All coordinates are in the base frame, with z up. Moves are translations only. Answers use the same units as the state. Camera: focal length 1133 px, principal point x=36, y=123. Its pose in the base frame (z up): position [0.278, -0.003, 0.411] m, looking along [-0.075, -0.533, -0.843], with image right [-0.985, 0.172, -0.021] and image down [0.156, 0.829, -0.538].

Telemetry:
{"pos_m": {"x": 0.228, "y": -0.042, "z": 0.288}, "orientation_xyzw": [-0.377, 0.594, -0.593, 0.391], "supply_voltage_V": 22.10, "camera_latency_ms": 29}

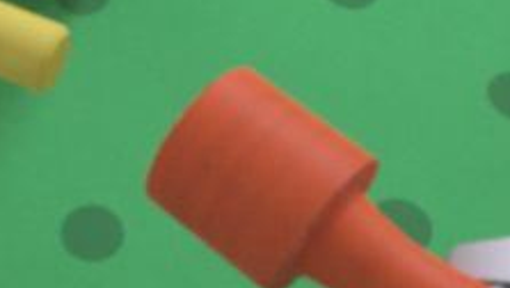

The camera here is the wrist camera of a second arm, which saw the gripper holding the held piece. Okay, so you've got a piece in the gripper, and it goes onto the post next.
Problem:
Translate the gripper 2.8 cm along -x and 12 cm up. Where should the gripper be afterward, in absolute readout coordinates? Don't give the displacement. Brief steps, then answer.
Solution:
Now at {"x": 0.228, "y": -0.042, "z": 0.288}
Move by {"x": -0.028, "y": 0.000, "z": 0.120}
x: 0.228 - 0.028 = 0.200
y: -0.042 + 0.000 = -0.042
z: 0.288 + 0.120 = 0.408
=> {"x": 0.200, "y": -0.042, "z": 0.408}
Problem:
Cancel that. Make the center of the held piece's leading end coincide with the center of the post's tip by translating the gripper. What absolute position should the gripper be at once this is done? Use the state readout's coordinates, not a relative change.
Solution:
{"x": 0.244, "y": -0.054, "z": 0.292}
